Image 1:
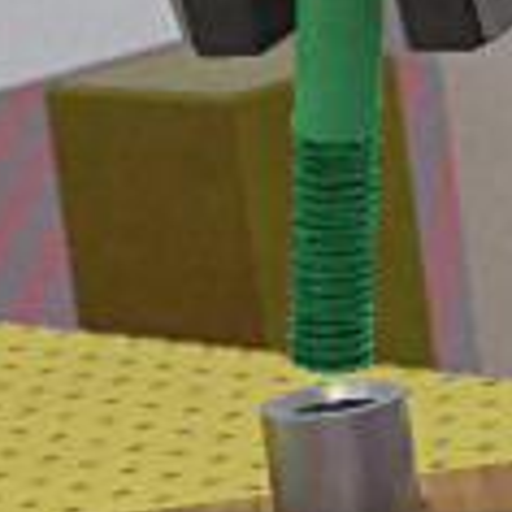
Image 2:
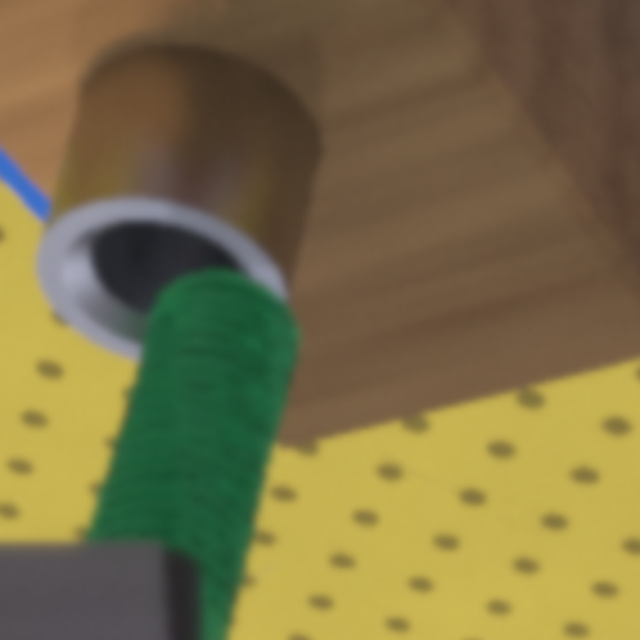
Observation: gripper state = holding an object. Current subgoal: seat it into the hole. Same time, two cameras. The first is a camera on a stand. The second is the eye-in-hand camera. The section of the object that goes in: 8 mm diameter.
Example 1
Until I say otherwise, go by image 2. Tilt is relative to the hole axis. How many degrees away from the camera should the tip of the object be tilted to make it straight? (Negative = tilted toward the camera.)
-11°
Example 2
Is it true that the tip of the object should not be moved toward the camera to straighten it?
No
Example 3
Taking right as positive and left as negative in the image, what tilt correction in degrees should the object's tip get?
-2°
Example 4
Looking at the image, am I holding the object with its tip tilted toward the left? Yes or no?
No
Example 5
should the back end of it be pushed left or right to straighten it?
right
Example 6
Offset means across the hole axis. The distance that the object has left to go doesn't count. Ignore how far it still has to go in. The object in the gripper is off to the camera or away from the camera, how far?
To the camera, 4.2 mm.
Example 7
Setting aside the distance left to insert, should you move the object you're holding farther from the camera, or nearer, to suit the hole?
Farther
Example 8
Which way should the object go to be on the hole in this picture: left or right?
left
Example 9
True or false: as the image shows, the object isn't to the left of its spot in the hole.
True
